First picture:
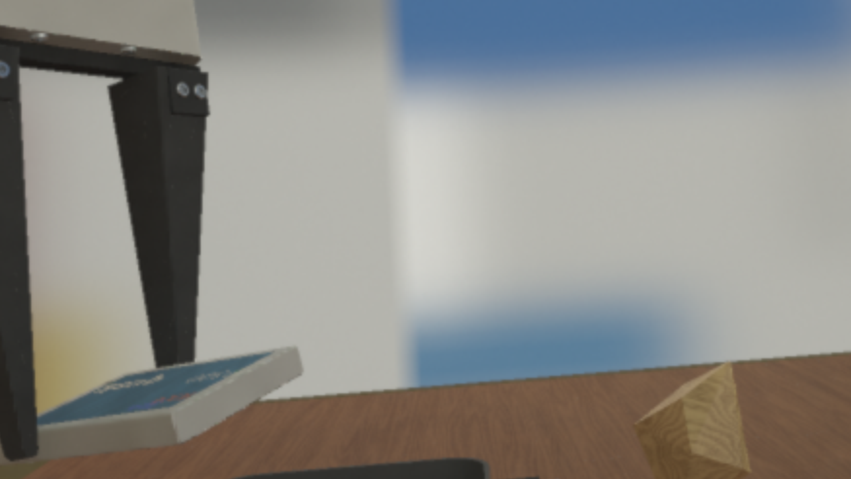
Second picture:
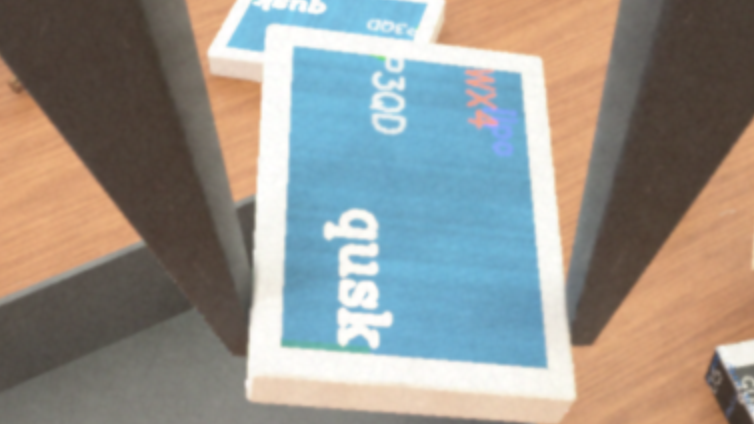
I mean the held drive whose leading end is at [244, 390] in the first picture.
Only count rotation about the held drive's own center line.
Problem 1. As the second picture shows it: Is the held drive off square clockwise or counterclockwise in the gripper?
clockwise

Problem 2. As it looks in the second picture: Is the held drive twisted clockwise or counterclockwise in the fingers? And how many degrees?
clockwise, 12°

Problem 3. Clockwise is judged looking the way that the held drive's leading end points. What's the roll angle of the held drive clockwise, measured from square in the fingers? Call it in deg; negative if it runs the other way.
12
